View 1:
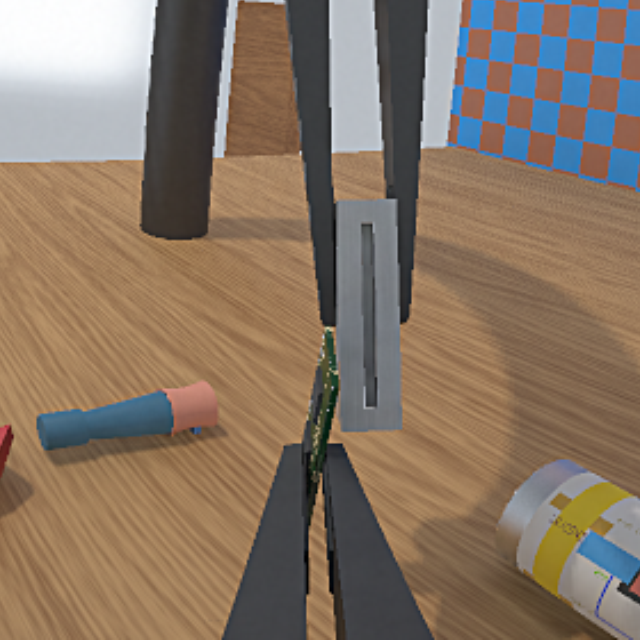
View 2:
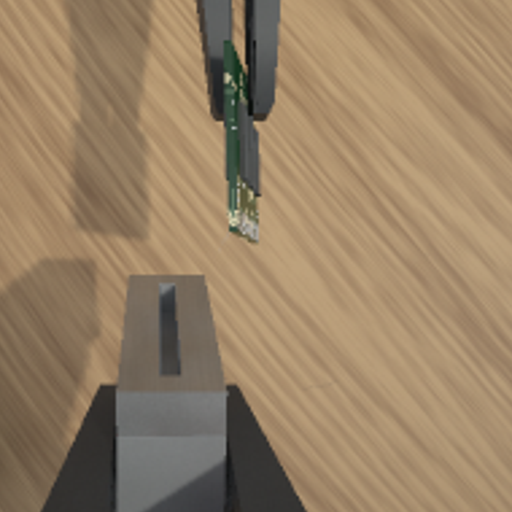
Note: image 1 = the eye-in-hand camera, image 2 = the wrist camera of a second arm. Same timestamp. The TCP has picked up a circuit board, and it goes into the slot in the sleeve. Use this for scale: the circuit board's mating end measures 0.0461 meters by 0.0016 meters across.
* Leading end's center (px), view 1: (311, 412)
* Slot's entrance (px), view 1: (369, 316)
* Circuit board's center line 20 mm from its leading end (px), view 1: (313, 452)
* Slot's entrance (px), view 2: (168, 323)
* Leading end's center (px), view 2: (245, 238)
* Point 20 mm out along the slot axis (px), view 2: (169, 211)
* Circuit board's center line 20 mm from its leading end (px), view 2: (242, 138)
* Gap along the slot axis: 9.4 mm
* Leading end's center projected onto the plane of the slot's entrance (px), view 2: (245, 284)
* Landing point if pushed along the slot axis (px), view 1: (310, 406)
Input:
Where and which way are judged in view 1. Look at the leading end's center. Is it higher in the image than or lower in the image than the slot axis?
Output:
Lower
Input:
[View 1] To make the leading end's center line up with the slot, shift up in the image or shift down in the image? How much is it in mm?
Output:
23.2 mm up
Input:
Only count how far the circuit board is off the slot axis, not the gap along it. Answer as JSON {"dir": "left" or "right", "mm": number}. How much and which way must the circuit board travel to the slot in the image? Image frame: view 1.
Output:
{"dir": "right", "mm": 14.7}
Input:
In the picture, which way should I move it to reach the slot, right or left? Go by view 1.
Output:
right
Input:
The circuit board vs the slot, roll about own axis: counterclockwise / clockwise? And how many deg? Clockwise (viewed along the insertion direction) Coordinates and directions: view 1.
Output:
11° clockwise
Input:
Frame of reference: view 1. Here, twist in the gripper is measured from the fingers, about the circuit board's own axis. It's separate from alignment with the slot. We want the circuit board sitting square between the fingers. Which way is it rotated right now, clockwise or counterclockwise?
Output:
Right now it's rotated clockwise, by 11°.
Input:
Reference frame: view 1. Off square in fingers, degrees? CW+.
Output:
+11°
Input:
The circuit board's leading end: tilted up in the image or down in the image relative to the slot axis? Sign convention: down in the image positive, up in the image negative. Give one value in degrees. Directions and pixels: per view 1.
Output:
-17
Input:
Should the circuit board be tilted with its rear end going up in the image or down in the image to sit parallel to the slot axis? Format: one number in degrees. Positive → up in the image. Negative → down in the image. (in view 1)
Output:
+17
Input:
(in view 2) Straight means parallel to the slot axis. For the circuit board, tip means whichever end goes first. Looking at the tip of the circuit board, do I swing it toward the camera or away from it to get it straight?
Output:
Away
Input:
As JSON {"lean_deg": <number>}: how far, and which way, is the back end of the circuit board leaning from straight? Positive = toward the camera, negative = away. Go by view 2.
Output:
{"lean_deg": -17}
